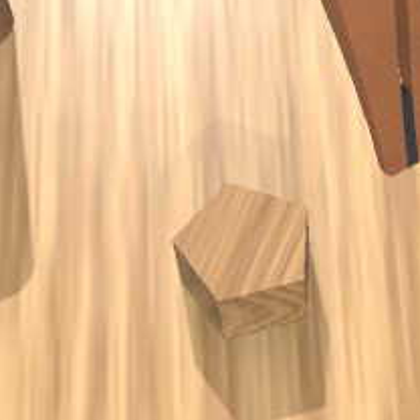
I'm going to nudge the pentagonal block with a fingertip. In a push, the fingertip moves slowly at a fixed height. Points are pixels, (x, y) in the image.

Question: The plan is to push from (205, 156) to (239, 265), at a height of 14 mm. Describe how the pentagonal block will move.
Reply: It slides along with almost no turn.
